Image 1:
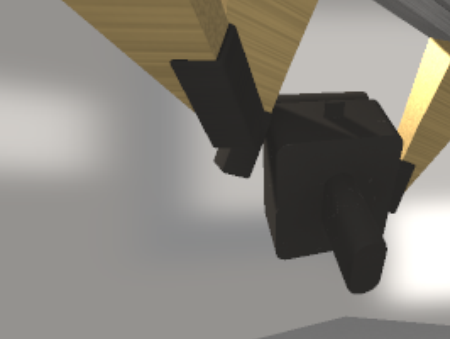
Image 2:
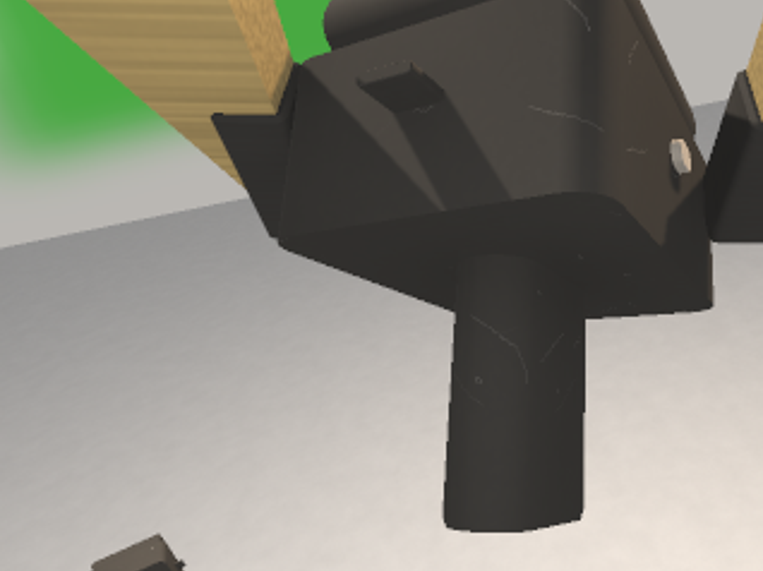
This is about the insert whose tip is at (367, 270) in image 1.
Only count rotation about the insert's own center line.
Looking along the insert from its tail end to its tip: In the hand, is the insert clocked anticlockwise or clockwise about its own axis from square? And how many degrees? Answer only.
27° clockwise
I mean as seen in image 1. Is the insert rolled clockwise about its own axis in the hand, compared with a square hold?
no
